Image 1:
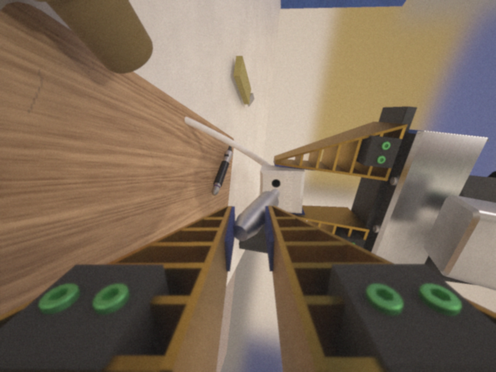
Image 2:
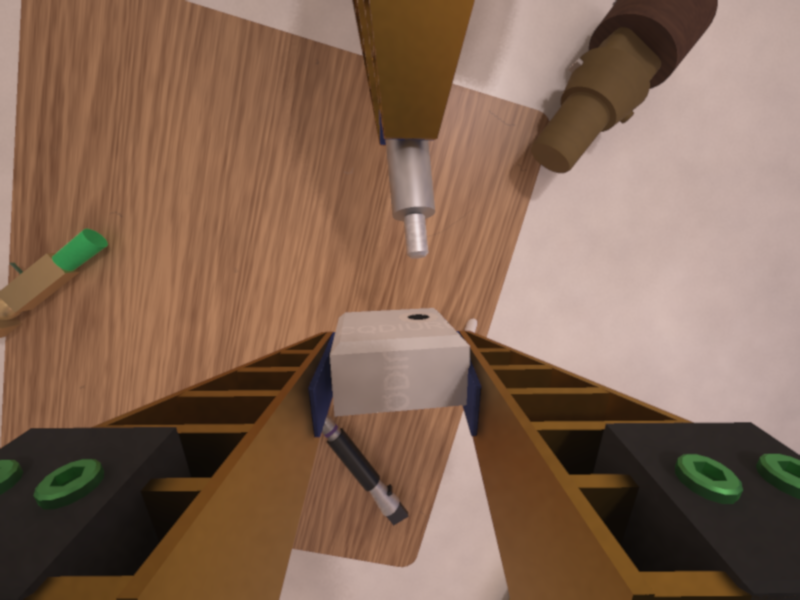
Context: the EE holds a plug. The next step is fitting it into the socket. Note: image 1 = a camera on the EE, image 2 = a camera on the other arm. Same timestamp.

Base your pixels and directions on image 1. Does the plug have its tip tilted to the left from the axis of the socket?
No
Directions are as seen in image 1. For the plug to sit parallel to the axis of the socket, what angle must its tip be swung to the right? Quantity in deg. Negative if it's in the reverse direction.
-17
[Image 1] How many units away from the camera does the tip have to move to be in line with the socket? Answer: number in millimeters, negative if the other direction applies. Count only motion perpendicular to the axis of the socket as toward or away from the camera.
0.0
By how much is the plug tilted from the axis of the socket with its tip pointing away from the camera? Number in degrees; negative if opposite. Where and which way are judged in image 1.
-3
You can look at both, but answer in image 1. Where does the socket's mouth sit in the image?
(276, 183)
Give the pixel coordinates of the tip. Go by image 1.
(275, 192)
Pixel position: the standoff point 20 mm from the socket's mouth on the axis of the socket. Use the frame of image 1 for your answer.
(274, 195)
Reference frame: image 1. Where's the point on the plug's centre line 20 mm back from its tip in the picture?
(262, 207)
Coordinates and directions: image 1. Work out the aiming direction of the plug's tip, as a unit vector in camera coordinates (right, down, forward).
[0.45, -0.35, 0.82]
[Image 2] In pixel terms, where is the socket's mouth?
(418, 317)
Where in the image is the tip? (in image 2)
(417, 256)
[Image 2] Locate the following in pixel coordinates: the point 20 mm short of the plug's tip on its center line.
(410, 180)
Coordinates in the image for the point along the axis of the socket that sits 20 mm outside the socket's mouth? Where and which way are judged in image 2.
(417, 240)
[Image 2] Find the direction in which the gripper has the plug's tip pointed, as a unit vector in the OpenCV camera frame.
[0.09, 0.99, -0.08]
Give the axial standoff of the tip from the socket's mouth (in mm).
15.9 mm
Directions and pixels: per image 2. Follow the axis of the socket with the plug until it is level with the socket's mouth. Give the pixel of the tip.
(418, 317)
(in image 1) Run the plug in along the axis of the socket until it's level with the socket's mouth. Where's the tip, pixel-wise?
(276, 183)
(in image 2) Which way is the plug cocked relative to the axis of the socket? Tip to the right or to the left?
Right
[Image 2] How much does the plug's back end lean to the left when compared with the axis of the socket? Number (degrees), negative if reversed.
5
